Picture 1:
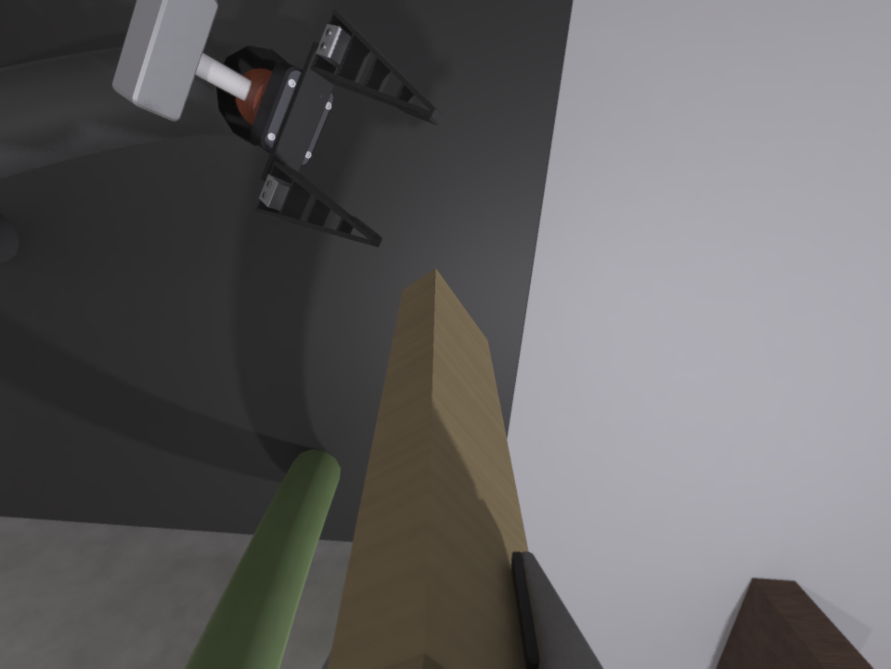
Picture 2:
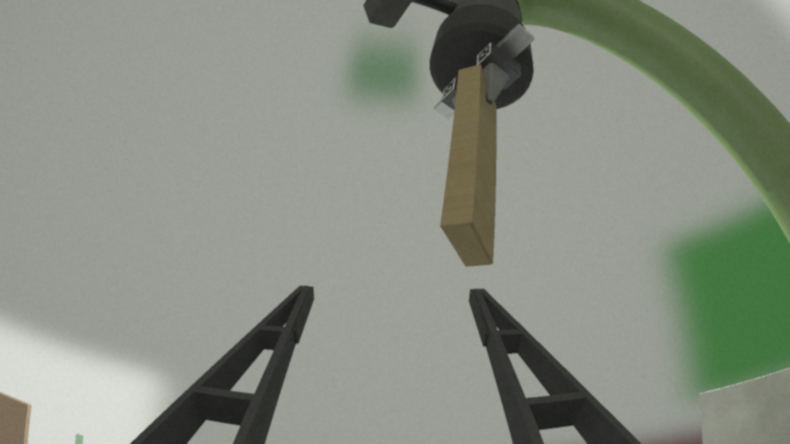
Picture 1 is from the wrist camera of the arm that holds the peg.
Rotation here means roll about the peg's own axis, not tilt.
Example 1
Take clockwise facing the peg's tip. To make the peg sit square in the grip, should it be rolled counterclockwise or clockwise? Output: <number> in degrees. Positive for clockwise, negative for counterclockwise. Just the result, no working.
-31.9

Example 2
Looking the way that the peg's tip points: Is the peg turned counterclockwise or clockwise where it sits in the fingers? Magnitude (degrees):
31.9° counterclockwise
